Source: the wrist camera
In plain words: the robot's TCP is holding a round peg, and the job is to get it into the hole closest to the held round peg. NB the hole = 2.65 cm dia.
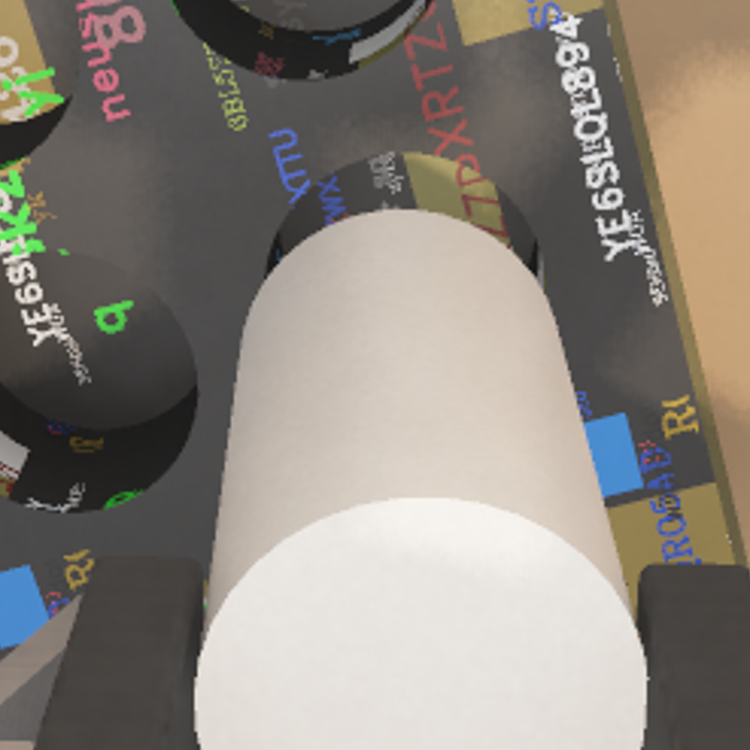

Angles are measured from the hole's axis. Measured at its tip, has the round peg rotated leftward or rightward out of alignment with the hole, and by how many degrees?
Leftward, 2°
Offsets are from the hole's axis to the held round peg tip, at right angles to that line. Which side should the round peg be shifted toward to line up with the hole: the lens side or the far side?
the far side
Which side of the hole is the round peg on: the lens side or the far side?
the lens side
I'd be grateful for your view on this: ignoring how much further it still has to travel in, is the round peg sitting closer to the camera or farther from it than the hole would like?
closer
